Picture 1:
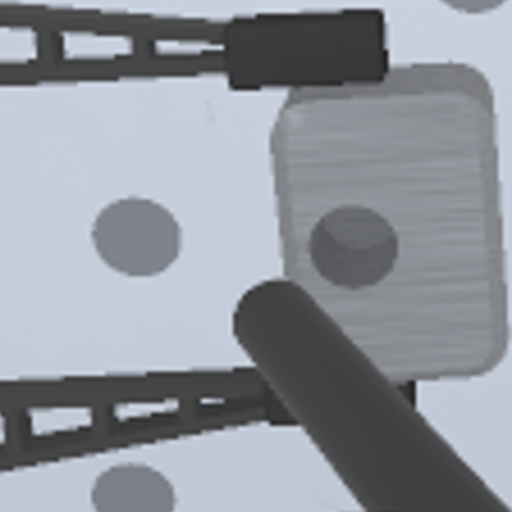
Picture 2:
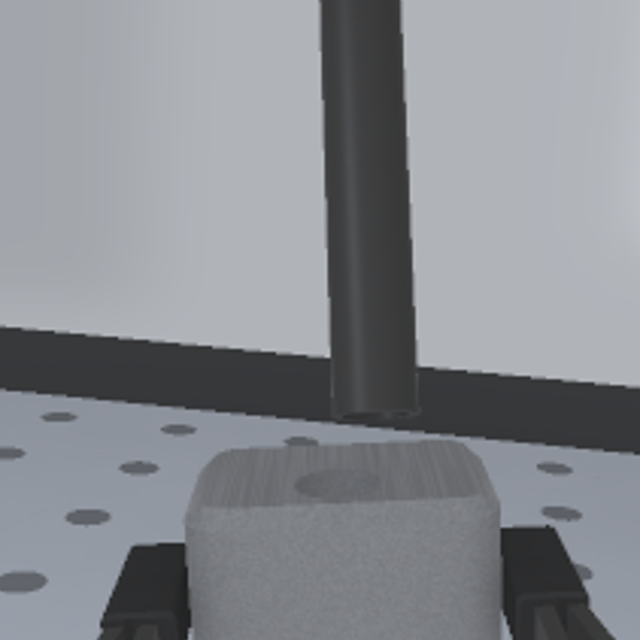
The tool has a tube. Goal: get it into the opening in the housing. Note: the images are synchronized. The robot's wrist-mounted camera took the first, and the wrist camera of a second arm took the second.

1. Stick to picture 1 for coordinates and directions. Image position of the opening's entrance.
(353, 247)
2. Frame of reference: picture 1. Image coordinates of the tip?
(274, 319)
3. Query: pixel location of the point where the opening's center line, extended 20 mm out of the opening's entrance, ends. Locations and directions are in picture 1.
(340, 307)
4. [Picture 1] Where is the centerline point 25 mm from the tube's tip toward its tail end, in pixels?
(341, 399)
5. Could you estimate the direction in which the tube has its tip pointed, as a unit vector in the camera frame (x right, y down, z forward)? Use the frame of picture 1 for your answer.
[-0.43, -0.25, 0.87]
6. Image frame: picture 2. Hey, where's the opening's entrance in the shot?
(338, 483)
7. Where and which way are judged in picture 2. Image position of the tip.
(375, 415)
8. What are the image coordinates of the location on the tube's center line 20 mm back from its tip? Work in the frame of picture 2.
(369, 237)
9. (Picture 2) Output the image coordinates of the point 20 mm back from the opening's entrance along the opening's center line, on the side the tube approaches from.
(331, 316)
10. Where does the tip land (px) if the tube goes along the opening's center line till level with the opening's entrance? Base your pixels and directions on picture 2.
(379, 507)
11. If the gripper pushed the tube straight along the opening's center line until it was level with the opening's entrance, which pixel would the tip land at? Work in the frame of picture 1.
(284, 287)
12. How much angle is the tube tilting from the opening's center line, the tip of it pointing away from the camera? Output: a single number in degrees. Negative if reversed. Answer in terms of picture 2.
-22
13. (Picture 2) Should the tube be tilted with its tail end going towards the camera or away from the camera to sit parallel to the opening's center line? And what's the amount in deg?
22 degrees towards
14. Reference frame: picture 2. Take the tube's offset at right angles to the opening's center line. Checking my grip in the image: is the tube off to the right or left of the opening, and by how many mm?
Right, 4.5 mm
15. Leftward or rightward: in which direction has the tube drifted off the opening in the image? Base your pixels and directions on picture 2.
Rightward
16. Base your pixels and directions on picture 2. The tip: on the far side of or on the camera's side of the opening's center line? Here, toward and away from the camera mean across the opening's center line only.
Camera's side
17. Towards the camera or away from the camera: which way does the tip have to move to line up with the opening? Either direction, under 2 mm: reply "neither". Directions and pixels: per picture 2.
Away
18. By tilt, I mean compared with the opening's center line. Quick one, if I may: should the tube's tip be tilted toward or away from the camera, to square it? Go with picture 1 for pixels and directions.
Toward
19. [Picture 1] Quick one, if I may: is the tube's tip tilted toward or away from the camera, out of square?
Away
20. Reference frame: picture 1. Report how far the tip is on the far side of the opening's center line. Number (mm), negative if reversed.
7.0
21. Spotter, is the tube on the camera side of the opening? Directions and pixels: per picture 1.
No
